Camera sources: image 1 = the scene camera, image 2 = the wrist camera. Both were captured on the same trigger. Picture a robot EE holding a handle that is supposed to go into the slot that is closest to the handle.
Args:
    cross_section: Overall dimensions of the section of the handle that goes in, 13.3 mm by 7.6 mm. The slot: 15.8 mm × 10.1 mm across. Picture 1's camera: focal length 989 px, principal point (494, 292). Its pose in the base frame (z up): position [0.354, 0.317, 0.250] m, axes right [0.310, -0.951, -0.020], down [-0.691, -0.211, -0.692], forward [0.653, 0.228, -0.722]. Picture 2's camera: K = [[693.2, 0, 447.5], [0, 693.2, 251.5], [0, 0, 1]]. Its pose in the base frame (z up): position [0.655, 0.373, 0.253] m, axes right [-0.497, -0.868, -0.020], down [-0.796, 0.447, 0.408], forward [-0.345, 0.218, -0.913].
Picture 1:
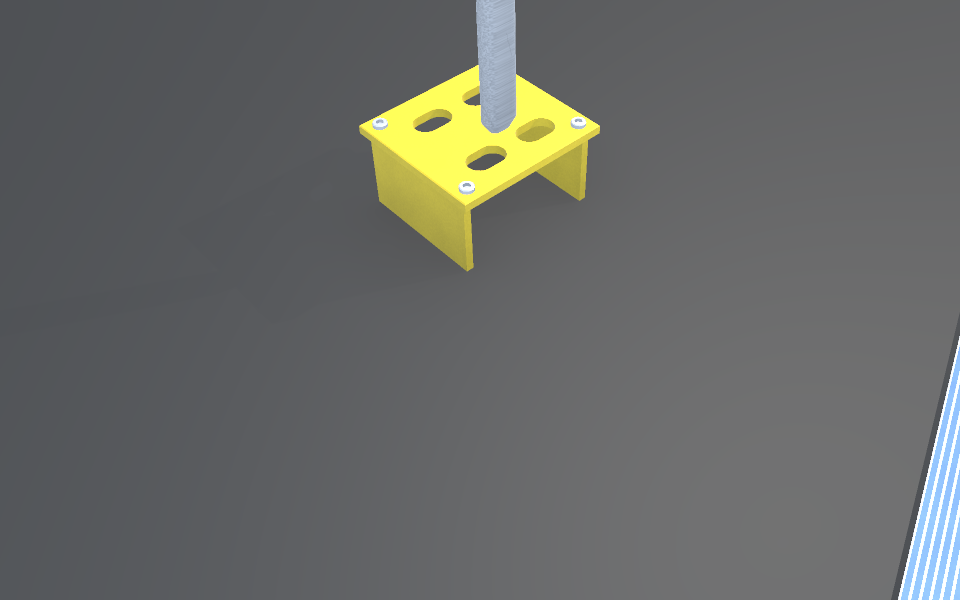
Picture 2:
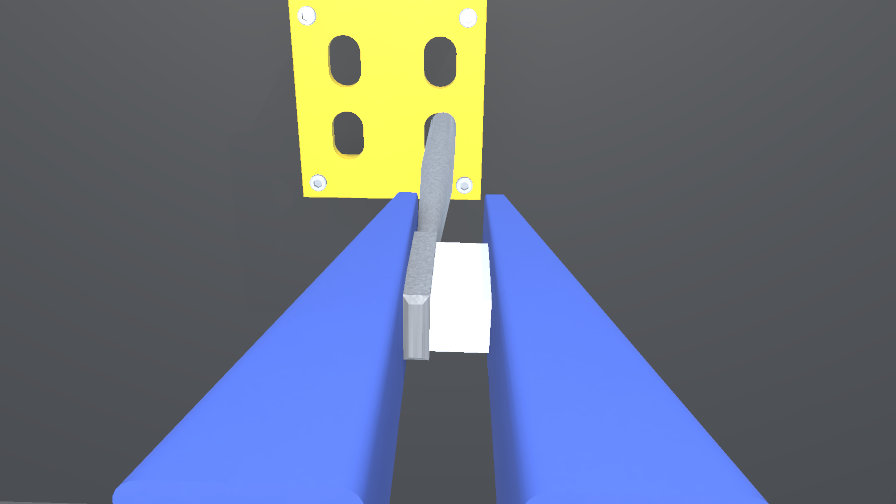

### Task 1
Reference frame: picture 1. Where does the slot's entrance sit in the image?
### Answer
(486, 157)
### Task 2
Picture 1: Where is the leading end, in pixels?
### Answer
(499, 127)
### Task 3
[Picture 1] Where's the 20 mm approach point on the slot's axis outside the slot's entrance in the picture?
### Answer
(484, 110)
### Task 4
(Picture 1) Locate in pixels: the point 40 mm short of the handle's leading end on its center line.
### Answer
(496, 22)
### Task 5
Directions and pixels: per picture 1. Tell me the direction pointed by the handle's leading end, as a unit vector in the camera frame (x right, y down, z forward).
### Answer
[0.03, 0.70, 0.72]
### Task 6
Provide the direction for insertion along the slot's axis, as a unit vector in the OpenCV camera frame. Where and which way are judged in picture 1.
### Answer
[0.02, 0.69, 0.72]
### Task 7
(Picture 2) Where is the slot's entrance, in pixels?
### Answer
(439, 137)
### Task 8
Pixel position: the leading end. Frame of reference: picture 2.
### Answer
(443, 131)
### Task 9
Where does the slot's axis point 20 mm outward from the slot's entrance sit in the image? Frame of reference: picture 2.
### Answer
(437, 154)
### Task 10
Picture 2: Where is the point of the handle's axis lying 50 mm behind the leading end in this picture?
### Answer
(436, 183)
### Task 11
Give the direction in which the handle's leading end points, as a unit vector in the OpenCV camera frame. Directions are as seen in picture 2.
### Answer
[0.03, -0.41, 0.91]
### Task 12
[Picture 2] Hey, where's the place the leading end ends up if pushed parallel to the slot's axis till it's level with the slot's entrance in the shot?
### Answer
(444, 122)
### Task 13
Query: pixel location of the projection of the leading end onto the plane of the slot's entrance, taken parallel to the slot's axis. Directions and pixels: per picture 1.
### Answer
(499, 153)
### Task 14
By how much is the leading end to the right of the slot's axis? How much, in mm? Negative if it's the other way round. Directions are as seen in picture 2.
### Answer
+1.5
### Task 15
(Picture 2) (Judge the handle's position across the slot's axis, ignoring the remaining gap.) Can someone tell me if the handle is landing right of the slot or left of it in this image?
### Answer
It's landing right of it.
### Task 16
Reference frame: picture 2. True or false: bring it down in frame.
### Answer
True
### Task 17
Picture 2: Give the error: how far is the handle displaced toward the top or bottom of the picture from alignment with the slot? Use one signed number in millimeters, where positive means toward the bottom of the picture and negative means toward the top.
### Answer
-4.9 mm
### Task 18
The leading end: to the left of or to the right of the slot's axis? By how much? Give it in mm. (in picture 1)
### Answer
Right, 4.7 mm
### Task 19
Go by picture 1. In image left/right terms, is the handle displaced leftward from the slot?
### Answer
No
